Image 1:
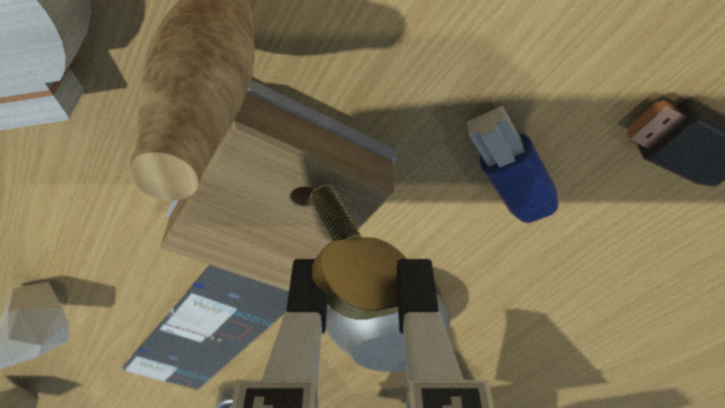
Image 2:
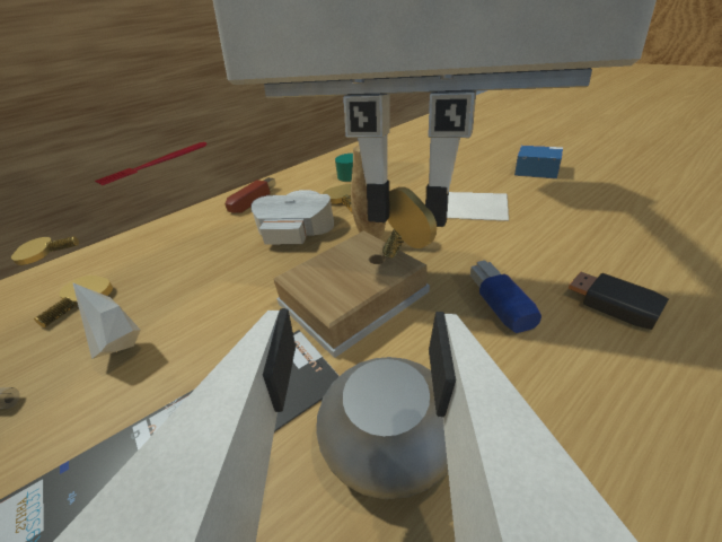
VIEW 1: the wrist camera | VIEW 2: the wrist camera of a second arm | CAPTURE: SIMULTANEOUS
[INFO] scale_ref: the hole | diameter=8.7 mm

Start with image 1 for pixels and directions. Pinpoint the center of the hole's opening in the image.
(305, 197)
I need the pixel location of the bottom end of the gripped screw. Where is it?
(322, 191)
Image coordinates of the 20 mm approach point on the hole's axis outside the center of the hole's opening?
(300, 249)
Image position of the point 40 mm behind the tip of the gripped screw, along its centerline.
(384, 308)
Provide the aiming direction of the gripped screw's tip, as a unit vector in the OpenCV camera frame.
[-0.44, -0.78, 0.45]
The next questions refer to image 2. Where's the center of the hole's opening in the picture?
(377, 258)
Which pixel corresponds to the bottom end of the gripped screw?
(388, 252)
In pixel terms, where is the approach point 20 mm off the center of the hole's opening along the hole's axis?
(374, 227)
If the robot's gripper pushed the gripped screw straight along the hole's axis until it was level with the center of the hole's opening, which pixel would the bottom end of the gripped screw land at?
(388, 255)
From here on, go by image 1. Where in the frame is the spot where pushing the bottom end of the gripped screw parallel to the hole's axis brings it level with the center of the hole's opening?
(322, 187)
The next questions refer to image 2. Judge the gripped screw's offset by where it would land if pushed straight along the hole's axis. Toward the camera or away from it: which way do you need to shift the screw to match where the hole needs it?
Toward
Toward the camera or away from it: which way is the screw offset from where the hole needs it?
Away
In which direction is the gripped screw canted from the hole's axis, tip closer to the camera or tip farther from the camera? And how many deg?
Farther, 20 degrees
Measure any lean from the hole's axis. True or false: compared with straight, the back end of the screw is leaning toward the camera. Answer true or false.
true
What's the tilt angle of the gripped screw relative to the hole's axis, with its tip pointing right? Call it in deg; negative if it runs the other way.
-21
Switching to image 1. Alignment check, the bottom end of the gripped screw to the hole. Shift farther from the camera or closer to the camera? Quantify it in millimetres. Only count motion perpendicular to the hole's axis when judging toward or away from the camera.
Farther, 5.1 mm
